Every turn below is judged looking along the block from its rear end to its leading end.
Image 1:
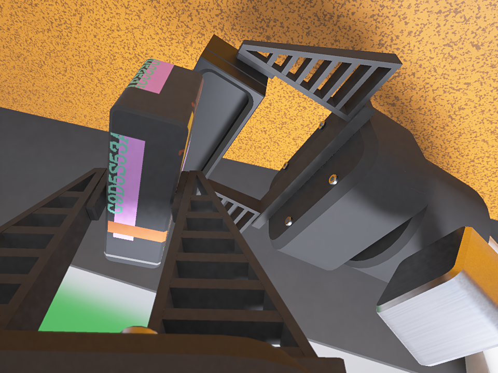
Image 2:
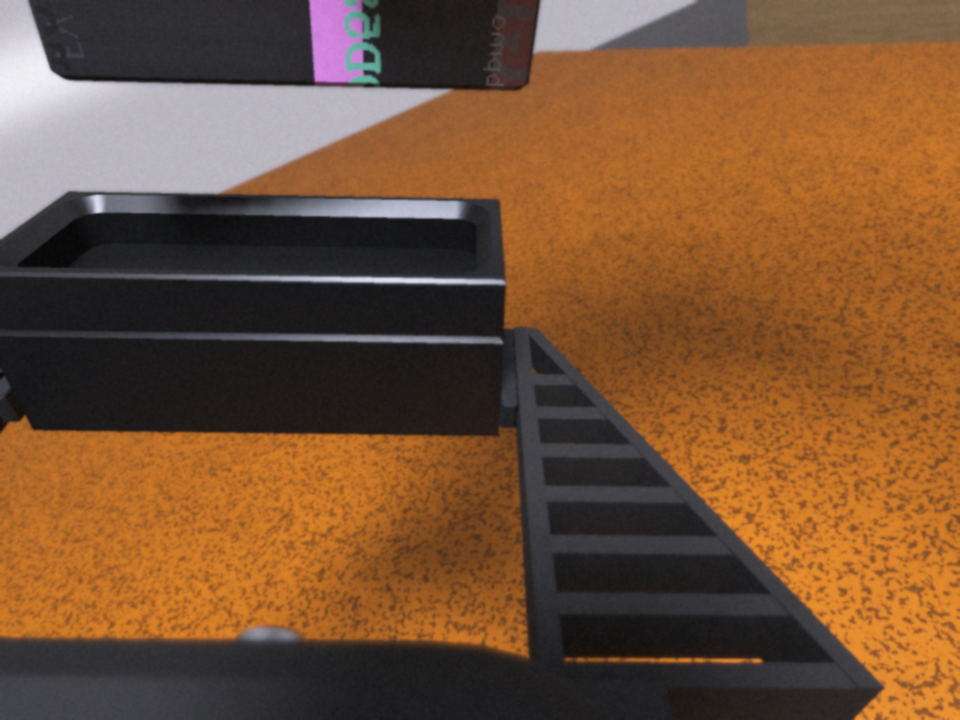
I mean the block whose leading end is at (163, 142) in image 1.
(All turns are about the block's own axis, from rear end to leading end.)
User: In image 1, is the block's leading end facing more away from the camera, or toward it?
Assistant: Away
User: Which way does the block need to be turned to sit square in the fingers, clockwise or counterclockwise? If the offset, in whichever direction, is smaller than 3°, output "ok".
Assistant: Counterclockwise
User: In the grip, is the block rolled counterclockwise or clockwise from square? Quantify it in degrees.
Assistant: Clockwise, 15°
